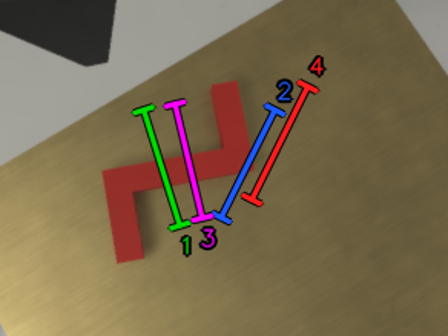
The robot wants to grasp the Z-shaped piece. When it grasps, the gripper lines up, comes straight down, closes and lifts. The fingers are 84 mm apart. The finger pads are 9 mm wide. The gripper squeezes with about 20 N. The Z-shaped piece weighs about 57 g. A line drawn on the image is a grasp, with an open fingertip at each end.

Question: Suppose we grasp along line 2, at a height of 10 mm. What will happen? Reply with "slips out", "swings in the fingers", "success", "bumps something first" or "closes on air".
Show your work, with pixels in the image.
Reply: Open fingertips: [221, 217] and [274, 109]
Way in: clear.
The fingers overlap it by 9 mm from their tips.
They meet a corner or a slope.
That's too steep for friction to hold.
Answer: slips out
